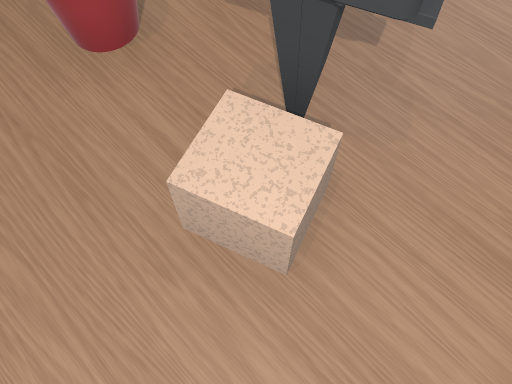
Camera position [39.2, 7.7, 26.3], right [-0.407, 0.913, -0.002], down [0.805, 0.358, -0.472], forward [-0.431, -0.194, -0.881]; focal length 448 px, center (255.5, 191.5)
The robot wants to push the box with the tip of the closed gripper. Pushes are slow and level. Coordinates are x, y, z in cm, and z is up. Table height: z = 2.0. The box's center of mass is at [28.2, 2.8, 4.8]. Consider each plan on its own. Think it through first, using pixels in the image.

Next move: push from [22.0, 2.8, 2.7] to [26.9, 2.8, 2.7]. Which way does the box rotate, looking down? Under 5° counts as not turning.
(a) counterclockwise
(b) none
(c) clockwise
Center of mass: [257, 183]
Path: [295, 123] to [265, 183]
The line of the push goes through the center of mass.
That leaves almost no lever to turn it.
Answer: b

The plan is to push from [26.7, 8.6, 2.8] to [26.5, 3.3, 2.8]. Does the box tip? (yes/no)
Center of mass: [257, 183]
Path: [358, 215] to [276, 181]
The push is 0.8 cm up, and the edge of the base is 3.6 cm past the center of mass.
Tipping takes table friction over about 4.5, and most tables have less.
Answer: no

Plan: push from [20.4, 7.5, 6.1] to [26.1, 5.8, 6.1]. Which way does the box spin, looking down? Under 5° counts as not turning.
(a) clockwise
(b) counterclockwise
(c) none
Center of mass: [257, 183]
Path: [386, 94] to [325, 161]
Looking along the push, its line passes 2.4 cm left of the center of mass.
Pushing on the left turns it clockwise.
Answer: a

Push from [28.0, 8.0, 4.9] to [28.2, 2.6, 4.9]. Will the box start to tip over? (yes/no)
Center of mass: [257, 183]
Path: [348, 214] to [254, 180]
The push is 2.9 cm up, and the edge of the base is 3.4 cm past the center of mass.
Tipping takes table friction over about 1.2, and most tables have less.
Answer: no

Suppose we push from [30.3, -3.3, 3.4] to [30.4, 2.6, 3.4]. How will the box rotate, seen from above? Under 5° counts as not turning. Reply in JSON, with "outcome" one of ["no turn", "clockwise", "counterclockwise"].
Center of mass: [257, 183]
Path: [147, 186] to [238, 226]
Looking along the push, its line passes 2.3 cm right of the center of mass.
Pushing on the right turns it counterclockwise.
Answer: {"outcome": "counterclockwise"}
